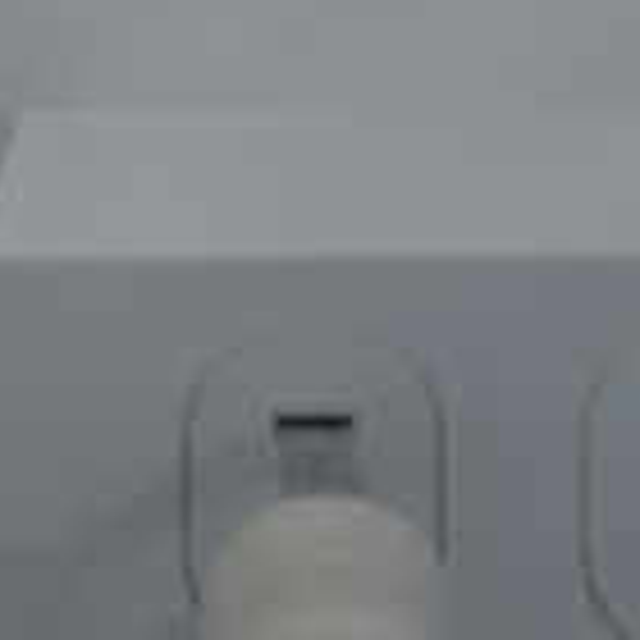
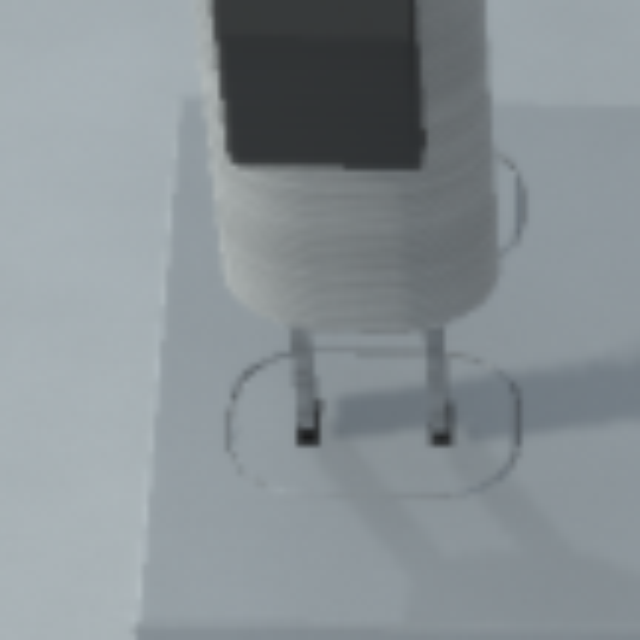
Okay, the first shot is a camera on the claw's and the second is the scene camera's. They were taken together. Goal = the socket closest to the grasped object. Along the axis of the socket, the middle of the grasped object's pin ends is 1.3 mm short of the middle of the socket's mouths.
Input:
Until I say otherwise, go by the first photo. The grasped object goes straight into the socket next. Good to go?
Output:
Yes. It's lined up and straight, so push it straight in.
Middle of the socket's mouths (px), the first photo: x=313, y=499
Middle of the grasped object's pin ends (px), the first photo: x=314, y=509
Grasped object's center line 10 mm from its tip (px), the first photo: x=321, y=596
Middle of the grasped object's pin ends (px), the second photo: x=374, y=412
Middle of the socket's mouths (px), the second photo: x=375, y=422
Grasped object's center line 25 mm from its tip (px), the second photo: x=356, y=198
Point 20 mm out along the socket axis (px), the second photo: x=360, y=253
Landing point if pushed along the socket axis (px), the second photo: x=375, y=422
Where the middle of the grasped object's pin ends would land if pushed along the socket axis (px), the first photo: x=314, y=499
